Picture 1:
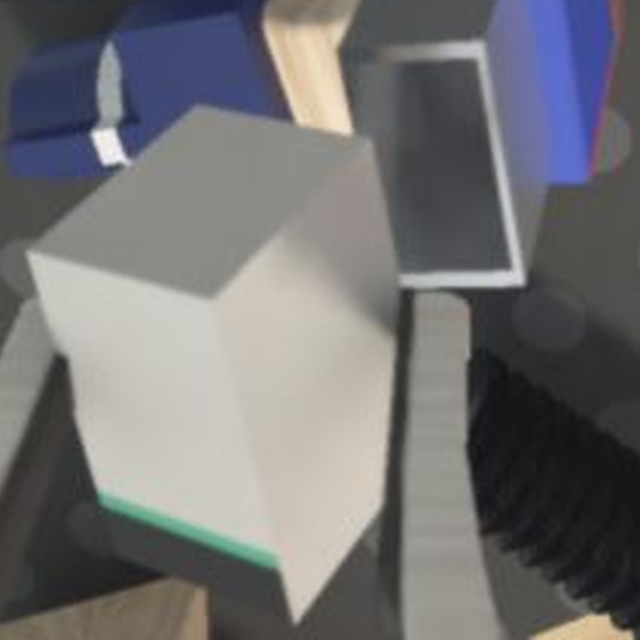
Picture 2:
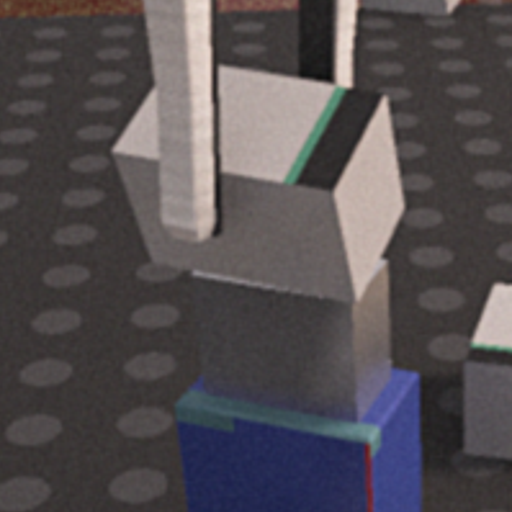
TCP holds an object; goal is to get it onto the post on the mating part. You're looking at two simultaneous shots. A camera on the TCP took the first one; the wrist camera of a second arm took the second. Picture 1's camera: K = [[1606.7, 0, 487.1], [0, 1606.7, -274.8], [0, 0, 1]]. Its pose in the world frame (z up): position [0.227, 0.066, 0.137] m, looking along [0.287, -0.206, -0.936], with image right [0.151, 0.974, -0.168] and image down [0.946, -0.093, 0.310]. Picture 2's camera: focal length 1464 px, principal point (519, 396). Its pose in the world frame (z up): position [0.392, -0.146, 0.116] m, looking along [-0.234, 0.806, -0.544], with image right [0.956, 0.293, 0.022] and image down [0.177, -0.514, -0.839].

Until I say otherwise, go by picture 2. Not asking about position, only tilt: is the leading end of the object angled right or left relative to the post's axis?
Right
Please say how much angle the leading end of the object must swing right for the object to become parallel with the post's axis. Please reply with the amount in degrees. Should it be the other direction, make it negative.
-7.3
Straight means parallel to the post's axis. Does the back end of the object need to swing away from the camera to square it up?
Yes
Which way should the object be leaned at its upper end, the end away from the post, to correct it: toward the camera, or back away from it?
Back away from it
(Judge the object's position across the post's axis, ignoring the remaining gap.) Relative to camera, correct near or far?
Far
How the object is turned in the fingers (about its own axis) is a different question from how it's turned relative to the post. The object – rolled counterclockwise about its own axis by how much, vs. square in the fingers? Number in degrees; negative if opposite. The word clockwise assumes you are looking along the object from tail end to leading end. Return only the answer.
10.4
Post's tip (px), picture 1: (431, 169)
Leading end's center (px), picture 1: (317, 267)
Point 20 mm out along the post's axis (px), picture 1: (380, 313)
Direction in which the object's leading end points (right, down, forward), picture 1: [0.49, -0.35, 0.80]
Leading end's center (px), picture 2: (280, 236)
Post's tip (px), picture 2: (290, 266)
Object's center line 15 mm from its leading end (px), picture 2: (259, 156)
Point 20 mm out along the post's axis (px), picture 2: (281, 139)
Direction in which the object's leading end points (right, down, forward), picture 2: [0.05, 0.61, 0.79]
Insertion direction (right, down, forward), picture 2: [-0.02, 0.84, 0.54]
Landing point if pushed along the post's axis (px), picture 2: (284, 297)
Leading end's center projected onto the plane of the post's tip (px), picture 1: (345, 202)
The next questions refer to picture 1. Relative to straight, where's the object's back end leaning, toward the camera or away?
It's leaning away from the camera.
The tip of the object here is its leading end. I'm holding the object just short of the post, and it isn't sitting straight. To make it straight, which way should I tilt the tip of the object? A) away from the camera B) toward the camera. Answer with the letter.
A
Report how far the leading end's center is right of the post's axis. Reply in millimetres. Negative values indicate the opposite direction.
-6.3
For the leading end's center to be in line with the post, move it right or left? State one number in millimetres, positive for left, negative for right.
-6.3
